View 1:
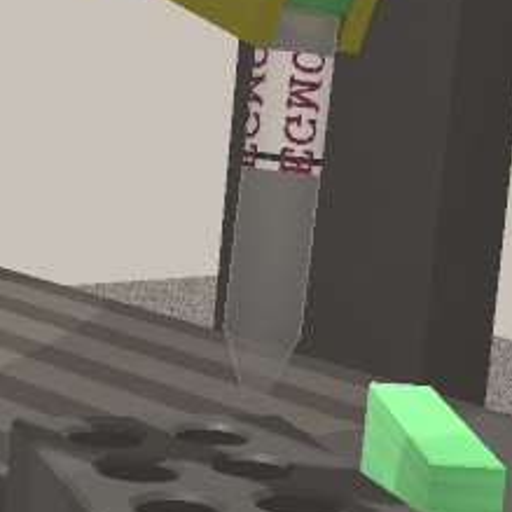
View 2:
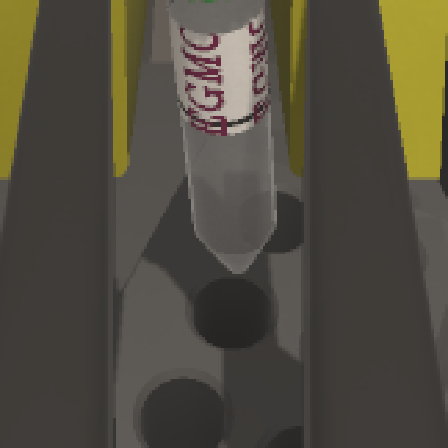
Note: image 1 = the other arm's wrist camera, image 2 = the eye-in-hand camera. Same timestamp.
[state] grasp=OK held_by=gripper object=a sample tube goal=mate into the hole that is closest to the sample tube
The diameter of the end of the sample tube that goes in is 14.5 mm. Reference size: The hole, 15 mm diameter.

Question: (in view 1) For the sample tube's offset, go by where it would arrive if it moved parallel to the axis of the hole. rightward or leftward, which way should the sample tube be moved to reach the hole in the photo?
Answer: rightward
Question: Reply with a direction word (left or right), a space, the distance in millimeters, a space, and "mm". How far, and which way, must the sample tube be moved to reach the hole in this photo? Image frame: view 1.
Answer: right 0.8 mm
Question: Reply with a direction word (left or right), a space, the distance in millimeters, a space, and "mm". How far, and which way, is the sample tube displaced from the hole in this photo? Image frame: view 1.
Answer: left 0.8 mm
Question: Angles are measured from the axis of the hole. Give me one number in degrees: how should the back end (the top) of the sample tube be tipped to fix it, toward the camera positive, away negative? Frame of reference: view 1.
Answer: +4°
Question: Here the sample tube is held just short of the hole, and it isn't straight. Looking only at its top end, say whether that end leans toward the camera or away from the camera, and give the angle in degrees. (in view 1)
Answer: Away from the camera, 4°
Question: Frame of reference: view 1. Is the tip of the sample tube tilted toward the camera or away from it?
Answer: toward
